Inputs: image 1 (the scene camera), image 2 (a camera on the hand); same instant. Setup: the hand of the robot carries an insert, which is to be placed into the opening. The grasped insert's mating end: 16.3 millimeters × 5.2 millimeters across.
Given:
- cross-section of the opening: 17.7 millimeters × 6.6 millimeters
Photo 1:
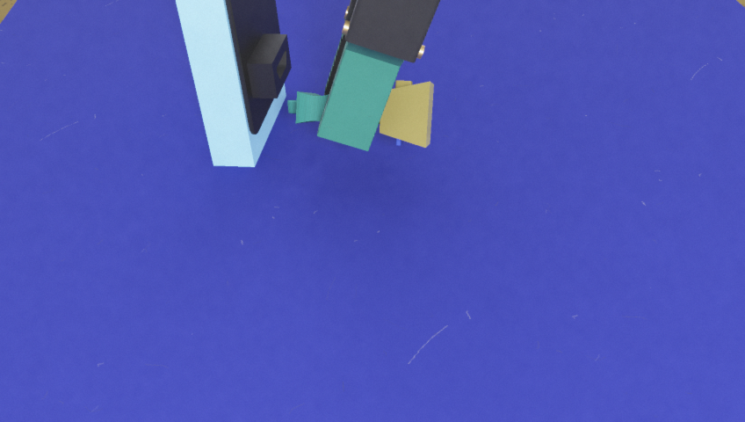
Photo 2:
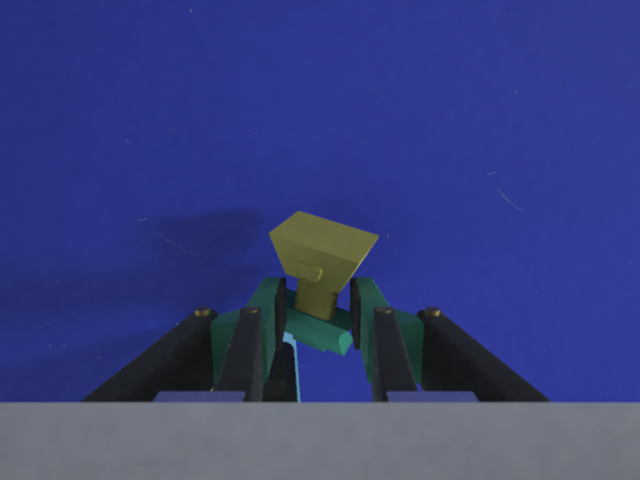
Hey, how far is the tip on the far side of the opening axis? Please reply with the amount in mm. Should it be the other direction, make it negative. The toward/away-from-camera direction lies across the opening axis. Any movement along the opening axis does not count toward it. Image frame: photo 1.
-18.4
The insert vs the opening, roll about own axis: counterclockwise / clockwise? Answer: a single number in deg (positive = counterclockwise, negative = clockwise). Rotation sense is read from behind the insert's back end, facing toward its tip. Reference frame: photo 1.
-31
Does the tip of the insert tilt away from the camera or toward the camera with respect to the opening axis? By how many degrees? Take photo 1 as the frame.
Toward, 1°
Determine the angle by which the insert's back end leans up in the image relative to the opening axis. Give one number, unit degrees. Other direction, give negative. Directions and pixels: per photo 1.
-2
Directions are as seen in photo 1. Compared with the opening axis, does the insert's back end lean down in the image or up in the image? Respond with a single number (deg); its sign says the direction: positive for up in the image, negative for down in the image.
-2
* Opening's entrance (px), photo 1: (282,65)
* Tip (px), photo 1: (291,106)
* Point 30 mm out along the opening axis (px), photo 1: (351,66)
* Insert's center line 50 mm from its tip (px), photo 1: (416,113)
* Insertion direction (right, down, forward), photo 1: [-0.99, -0.04, 0.14]
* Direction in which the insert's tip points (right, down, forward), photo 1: [-0.99, -0.07, 0.11]
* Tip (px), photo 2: (310,342)
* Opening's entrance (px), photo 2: (255,364)
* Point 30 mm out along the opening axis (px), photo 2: (258,314)
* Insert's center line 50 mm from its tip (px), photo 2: (323,246)
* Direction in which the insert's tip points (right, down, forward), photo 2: [-0.12, 0.87, 0.49]
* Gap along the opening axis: 8.9 mm
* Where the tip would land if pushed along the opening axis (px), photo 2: (308,355)
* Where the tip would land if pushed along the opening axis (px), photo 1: (270,106)
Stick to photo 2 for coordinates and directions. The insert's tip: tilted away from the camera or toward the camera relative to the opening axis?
Toward
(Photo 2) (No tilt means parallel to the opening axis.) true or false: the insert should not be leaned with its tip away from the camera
false
